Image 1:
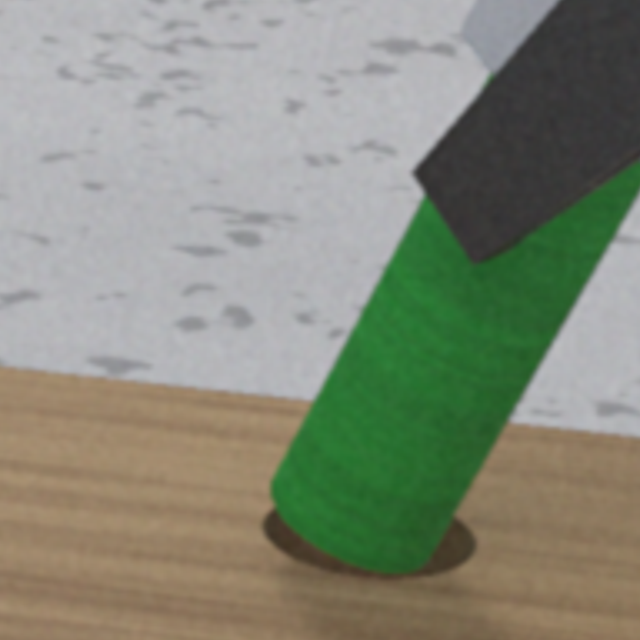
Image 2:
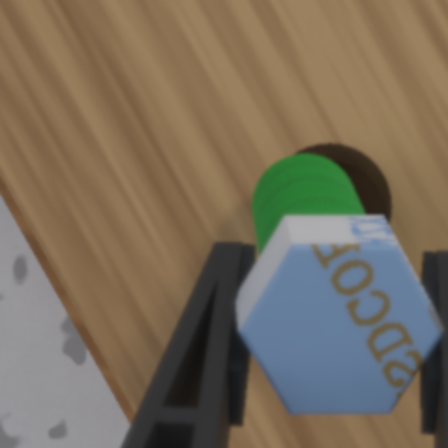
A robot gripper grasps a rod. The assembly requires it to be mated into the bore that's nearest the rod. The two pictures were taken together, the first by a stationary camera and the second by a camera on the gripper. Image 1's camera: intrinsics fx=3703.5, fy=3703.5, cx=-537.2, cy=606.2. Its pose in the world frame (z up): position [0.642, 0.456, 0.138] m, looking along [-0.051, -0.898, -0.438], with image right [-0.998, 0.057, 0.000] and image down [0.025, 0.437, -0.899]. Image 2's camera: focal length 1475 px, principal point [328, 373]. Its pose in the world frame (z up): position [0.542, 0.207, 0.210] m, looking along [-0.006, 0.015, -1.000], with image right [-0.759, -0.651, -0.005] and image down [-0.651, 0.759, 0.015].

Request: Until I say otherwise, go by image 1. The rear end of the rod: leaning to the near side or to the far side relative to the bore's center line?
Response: Near side

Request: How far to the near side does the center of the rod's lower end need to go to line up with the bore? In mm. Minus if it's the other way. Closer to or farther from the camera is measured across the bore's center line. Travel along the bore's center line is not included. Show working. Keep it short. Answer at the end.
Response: Leading end at [350, 518], bore at [368, 534]
Gap along the axis ≈ 2.5 mm
Pushed straight in, it lands at [346, 547]
Its miss has a component of 15.2 px to the near side
Scale that way ≈ 5.18 px/mm
Offset = 15.2 / 5.18 = 2.9 mm
Final answer: -2.9

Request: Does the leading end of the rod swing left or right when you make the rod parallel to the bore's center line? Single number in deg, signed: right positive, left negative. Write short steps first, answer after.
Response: Leading end at [350, 518]
20 mm back along its center line: [465, 311]
If it were straight, that would be at [377, 279]
The difference has a component of 90.5 px right
At about 13.57 px/mm, that's 90.5 / 13.57 = 6.7 mm
Its rear end leans asin(6.7 / 20) = 20° that way, so its leading end points left
Final answer: 20

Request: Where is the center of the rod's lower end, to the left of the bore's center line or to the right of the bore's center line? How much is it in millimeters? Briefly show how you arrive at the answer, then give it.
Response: Leading end at [350, 518], bore at [368, 534]
Gap along the axis ≈ 2.5 mm
Pushed straight in, it lands at [346, 547]
Its miss has a component of 20.3 px left
Scale that way ≈ 12.97 px/mm
Offset = 20.3 / 12.97 = 1.6 mm
Final answer: Left, 1.6 mm
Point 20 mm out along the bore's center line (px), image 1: [396, 298]
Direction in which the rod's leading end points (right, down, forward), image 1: [-0.30, 0.77, 0.57]
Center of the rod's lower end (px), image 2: [303, 205]
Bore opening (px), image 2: [329, 206]
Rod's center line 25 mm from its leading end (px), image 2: [319, 257]
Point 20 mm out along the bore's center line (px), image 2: [328, 189]
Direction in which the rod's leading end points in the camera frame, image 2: [-0.09, -0.35, 0.93]
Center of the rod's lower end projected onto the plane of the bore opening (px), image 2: [304, 207]

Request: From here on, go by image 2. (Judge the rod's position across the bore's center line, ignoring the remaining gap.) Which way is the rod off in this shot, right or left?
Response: It's off to the left.

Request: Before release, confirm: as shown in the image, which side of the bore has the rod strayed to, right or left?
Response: Left
